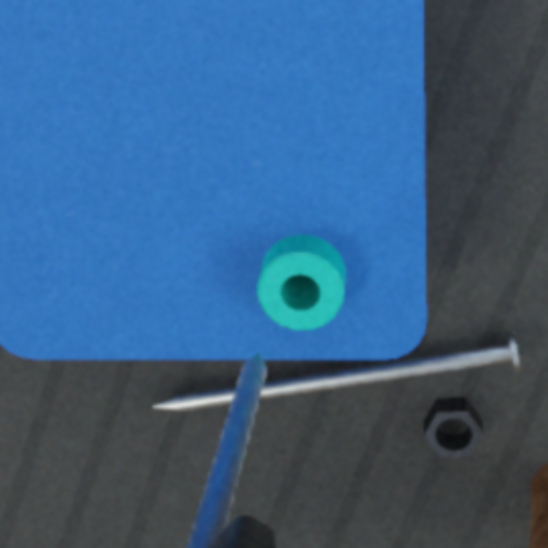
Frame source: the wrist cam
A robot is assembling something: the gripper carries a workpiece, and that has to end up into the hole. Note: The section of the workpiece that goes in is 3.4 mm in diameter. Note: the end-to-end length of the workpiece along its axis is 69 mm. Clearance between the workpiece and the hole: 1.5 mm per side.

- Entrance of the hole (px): [300, 292]
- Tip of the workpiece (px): [258, 354]
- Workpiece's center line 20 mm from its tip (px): [239, 423]
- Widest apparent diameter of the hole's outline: 41 px
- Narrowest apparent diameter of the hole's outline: 36 px
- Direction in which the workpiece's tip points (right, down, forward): [0.07, -0.16, 0.98]
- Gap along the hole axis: 23.0 mm
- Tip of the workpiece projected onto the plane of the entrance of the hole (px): [274, 276]
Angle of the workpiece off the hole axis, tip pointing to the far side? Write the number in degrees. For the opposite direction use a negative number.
6.3
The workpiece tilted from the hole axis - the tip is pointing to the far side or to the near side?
Far side
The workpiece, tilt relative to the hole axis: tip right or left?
Right
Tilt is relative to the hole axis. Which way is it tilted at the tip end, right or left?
right
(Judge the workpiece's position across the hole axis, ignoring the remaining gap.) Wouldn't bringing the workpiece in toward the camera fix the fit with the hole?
No
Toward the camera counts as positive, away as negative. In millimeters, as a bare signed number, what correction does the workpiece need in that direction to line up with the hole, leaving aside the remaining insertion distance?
-2.0
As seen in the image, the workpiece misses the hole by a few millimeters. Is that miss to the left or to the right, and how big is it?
To the left, 4.4 mm
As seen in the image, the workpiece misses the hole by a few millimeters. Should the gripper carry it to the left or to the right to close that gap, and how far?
To the right, 4.4 mm
